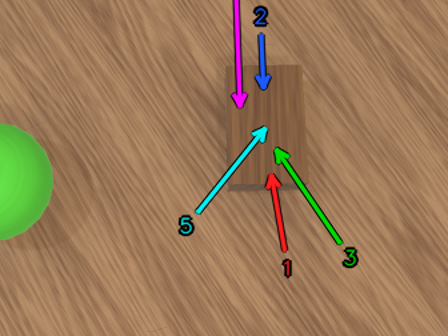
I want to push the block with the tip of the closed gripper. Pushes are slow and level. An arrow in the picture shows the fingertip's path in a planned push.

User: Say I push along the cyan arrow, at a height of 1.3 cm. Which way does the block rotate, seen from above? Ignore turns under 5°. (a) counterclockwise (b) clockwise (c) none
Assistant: a
